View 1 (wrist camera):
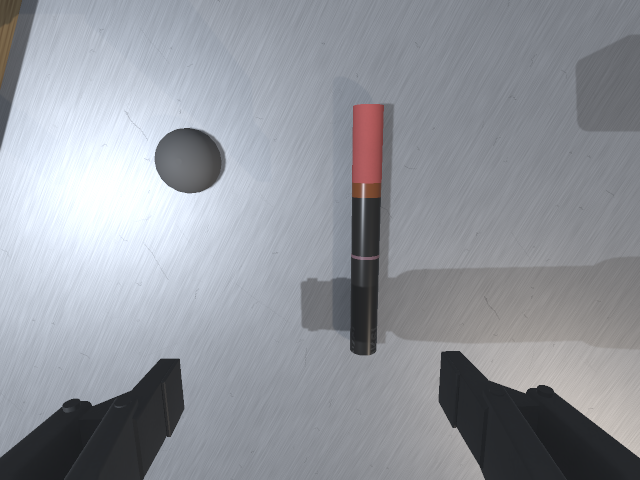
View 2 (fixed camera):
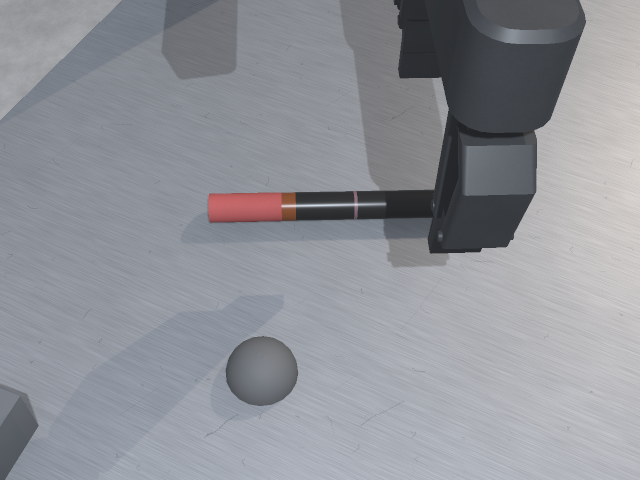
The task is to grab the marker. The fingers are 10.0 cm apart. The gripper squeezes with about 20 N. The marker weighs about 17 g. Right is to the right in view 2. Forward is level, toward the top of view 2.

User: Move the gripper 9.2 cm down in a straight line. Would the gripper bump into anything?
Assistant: Yes
